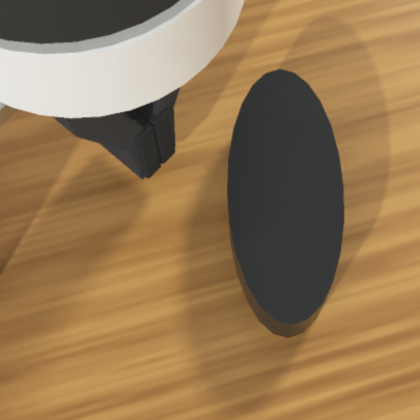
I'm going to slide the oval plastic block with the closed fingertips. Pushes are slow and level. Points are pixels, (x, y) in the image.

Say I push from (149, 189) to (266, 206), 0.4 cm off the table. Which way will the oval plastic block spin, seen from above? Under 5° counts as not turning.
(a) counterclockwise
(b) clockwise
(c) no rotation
c
